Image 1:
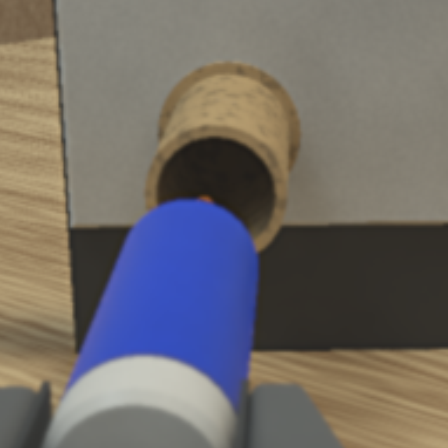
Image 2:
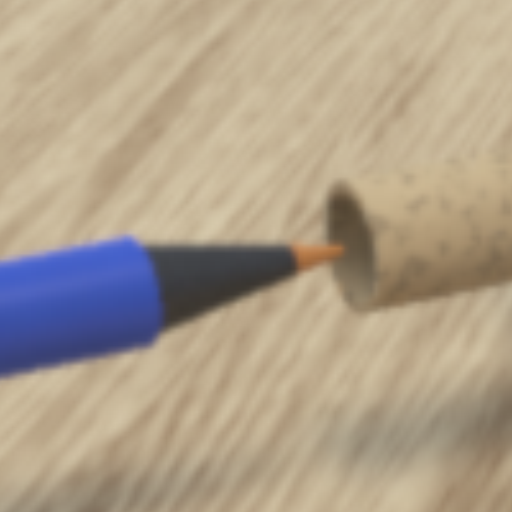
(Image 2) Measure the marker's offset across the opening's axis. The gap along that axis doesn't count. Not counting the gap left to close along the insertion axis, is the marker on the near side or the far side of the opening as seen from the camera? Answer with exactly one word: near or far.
far
